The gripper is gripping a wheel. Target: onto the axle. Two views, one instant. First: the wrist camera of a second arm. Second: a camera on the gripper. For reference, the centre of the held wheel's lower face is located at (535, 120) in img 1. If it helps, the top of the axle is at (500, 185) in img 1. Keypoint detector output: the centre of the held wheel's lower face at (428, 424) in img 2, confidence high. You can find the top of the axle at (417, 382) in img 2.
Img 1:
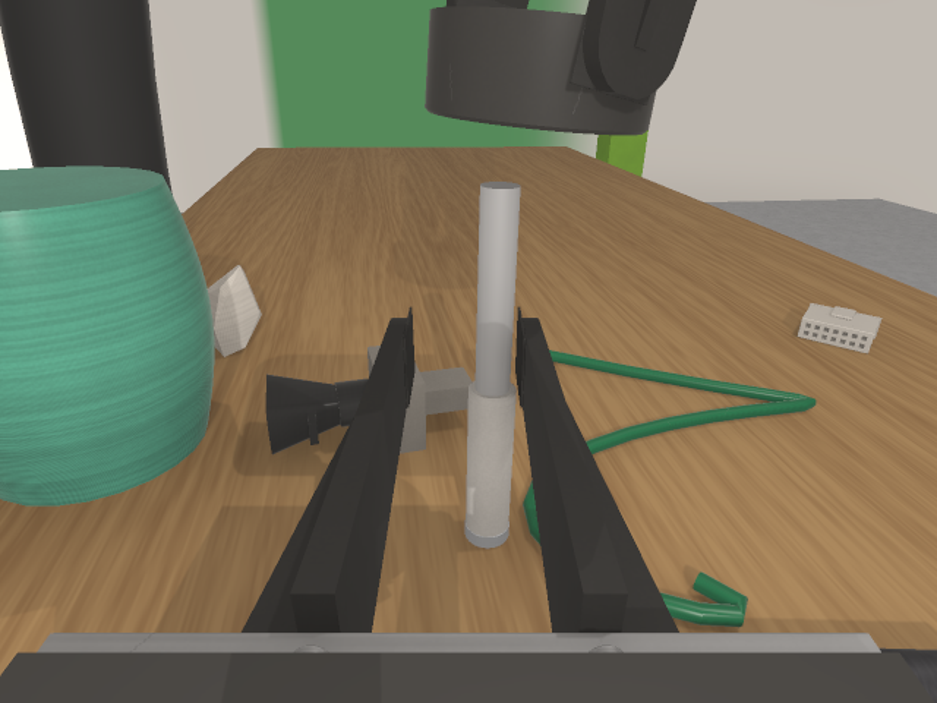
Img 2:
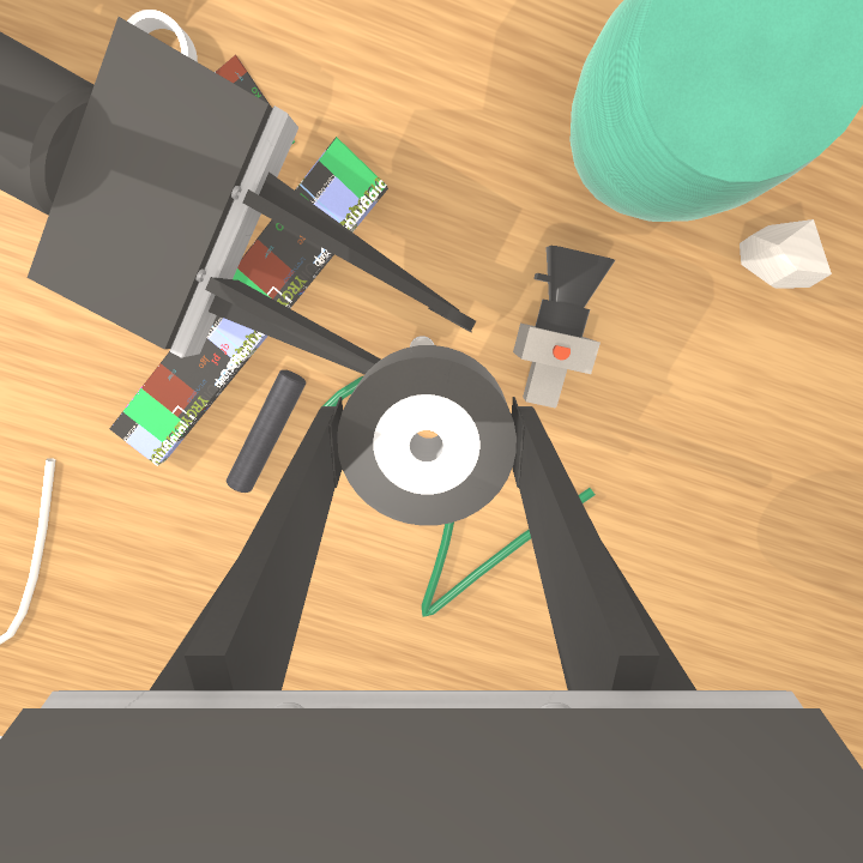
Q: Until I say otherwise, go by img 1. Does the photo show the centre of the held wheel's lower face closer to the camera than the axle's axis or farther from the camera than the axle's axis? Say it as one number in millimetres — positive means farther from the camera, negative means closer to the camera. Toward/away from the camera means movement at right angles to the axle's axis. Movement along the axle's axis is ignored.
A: 9.3

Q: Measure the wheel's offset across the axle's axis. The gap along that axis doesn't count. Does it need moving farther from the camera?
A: No.

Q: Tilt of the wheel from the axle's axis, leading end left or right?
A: Left

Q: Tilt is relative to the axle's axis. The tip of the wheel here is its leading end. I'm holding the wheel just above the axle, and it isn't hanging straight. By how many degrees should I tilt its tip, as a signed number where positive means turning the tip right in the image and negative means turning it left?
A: 4°
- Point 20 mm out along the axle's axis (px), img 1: (504, 89)
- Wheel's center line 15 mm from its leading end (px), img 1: (544, 48)
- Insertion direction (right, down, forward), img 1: [-0.02, 0.90, 0.43]
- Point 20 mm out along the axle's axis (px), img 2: (415, 394)
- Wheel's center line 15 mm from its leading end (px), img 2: (427, 440)
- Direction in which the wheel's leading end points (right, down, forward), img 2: [0.03, -0.32, 0.95]
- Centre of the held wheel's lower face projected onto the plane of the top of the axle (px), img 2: (428, 414)
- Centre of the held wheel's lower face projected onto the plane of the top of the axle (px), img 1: (531, 179)

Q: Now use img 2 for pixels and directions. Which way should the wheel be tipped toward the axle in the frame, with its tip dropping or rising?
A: dropping
